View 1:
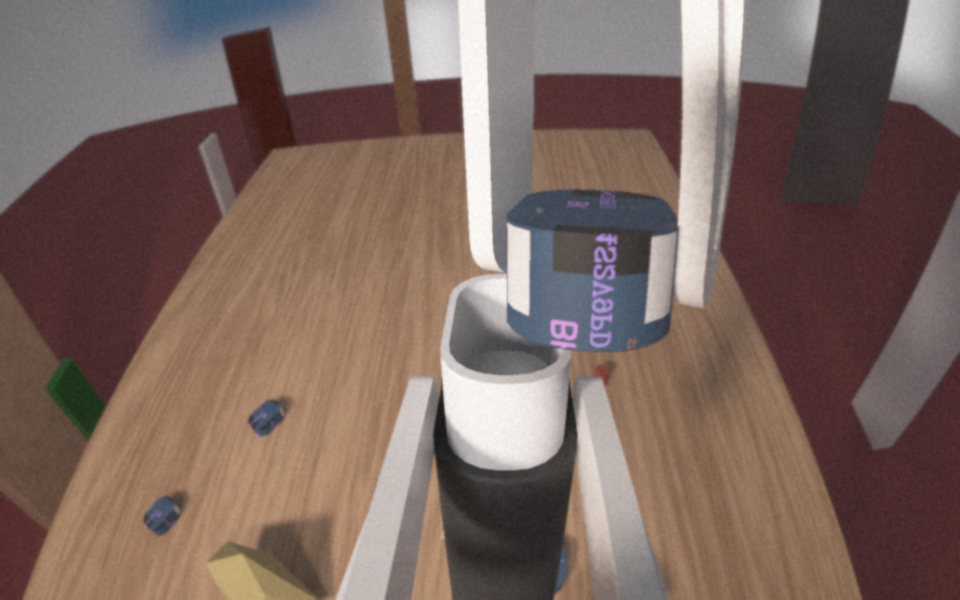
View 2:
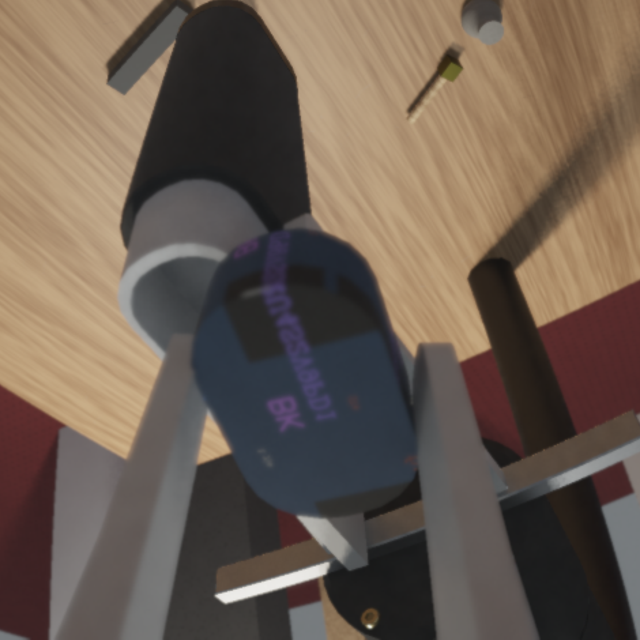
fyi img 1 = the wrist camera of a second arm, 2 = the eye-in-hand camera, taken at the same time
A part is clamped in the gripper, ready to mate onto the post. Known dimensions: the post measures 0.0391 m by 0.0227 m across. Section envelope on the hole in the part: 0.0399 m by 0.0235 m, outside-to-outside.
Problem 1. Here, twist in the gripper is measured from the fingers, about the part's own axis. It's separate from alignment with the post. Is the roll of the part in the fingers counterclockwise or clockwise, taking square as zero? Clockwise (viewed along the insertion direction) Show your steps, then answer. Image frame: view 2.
Across its leading end, its midline runs from [235, 368] to [393, 328]
Square in the fingers, that would run from [230, 345] to [395, 351]
So it's rolled about 20° counterclockwise
Answer: Counterclockwise

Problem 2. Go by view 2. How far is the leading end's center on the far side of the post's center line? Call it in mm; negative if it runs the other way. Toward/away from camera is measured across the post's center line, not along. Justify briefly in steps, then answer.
View 2: leading end at [312, 349], post at [218, 336]
View 1: leading end at [591, 300], post at [506, 319]
Let g be the gap along the axis, d the offset away from view 2's camera, and s the offset to the right in view 2
s ≈ 15.2 mm
In view 2 it looks 1.1 mm out along the axis: 0.67 g + 0.74 d - 0.07 s = 1.1
In view 1 it looks 3.3 mm out along the axis: 0.86 g - 0.44 d - 0.26 s = 3.3
Solving: g = 6.8 mm, d = -3.2 mm
Answer: -3.2

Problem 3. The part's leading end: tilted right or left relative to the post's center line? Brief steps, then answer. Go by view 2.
Leading end at [312, 349]
10 mm back along its center line: [311, 388]
If it were straight, that would be at [316, 395]
The difference has a component of 5.9 px left
At about 6.86 px/mm, that's 5.9 / 6.86 = 0.9 mm
Its rear end leans asin(0.9 / 10) = 5° that way, so its leading end points right
Answer: Right

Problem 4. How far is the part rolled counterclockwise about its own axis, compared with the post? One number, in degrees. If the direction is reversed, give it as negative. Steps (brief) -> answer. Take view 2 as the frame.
Across its leading end, its midline runs from [235, 368] to [393, 328]
Matched to the post, that would run from [242, 379] to [387, 315]
So it's rolled about 11° clockwise
Answer: -11

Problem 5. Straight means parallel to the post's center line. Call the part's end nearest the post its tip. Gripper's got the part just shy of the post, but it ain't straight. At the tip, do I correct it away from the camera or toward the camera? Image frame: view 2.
Toward

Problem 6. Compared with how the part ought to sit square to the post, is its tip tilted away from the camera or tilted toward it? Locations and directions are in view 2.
Away from the camera
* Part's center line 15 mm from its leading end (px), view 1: [594, 215]
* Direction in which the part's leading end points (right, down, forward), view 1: [0.02, 0.94, 0.34]
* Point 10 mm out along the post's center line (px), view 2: [215, 378]
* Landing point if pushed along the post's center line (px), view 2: [310, 320]
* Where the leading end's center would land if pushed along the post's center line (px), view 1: [588, 334]

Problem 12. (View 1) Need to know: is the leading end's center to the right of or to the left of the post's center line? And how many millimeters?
Right, 15.1 mm

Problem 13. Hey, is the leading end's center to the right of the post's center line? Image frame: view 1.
Yes
